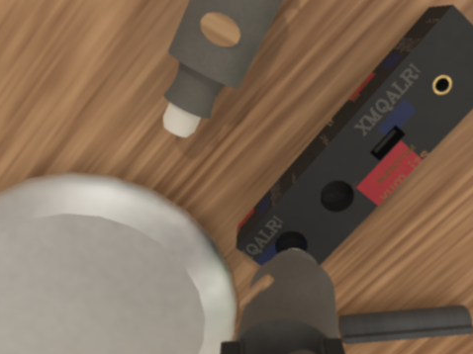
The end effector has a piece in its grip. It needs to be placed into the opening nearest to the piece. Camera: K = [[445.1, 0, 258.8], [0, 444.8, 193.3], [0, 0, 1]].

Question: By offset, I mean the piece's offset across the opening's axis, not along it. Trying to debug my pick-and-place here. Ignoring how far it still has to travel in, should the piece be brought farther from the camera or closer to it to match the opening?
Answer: Closer
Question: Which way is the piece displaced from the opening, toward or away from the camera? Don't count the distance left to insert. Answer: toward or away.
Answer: away
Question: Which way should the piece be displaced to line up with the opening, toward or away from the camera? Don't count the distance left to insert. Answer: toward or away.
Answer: toward
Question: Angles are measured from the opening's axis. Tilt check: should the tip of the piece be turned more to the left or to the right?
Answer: left
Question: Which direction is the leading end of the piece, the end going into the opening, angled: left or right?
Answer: right
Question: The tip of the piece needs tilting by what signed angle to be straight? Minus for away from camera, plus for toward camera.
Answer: +4.4°
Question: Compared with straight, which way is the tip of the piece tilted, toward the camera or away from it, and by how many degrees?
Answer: Away from the camera, 4.4°
